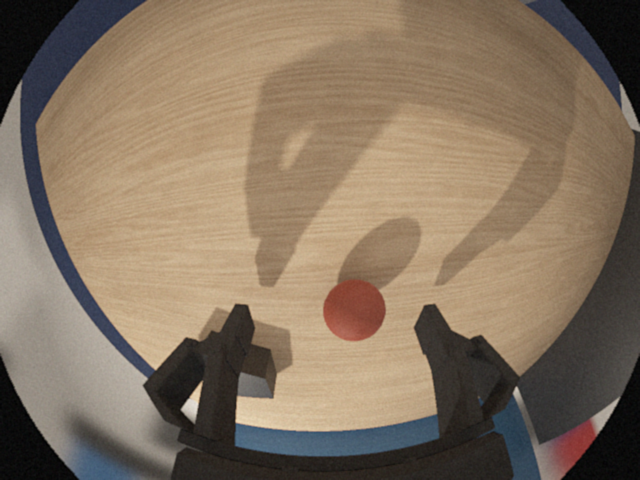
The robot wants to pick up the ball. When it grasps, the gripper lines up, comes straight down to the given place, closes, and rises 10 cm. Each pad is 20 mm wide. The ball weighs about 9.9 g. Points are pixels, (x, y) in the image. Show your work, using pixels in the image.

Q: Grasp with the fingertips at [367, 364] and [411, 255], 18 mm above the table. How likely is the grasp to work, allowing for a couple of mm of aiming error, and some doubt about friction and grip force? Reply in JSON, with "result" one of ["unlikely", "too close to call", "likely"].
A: Way in: clear.
The fingers overlap it by 11 mm from their tips.
They only catch its edge, so the first finger pushes it aside.
Answer: {"result": "unlikely"}
